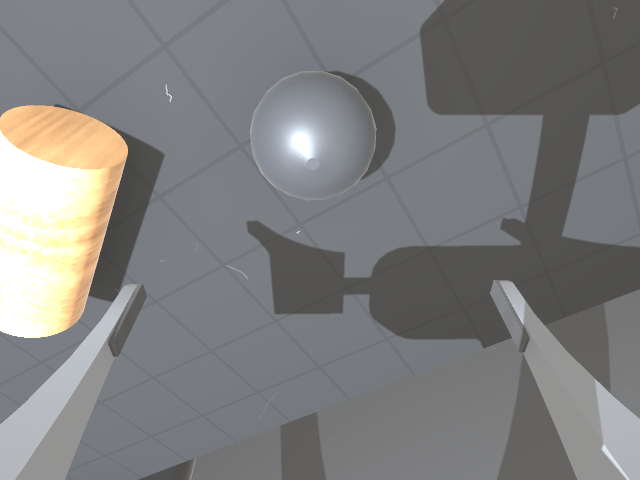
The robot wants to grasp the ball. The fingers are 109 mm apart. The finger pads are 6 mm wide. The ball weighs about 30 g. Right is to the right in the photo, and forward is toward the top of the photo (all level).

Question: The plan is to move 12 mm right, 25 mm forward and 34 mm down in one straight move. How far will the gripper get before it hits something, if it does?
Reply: All the way
